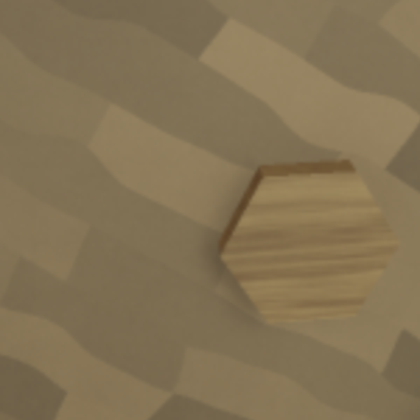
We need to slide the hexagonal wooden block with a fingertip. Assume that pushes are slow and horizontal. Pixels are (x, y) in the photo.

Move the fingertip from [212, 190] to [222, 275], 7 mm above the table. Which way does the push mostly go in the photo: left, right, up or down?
down

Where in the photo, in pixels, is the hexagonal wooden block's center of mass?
[308, 242]

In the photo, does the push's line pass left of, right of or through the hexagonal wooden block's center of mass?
Left of it

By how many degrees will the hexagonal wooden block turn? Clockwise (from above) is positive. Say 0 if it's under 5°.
-22
